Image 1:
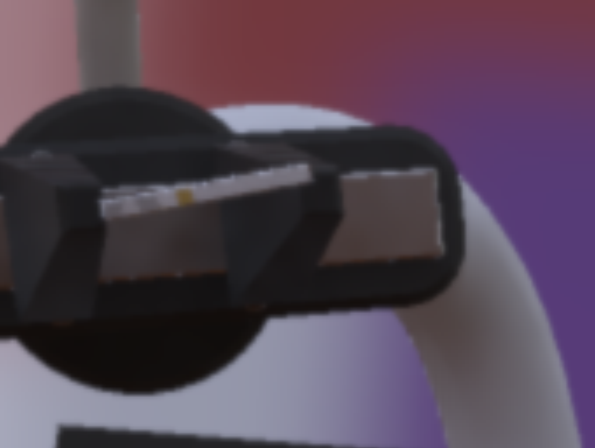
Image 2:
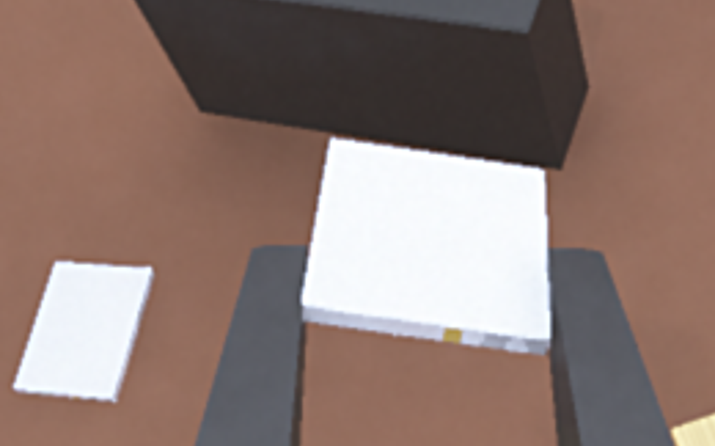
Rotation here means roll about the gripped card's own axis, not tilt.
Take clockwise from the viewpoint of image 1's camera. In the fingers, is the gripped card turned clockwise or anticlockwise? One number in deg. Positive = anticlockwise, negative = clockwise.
7
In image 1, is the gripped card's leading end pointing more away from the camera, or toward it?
Toward
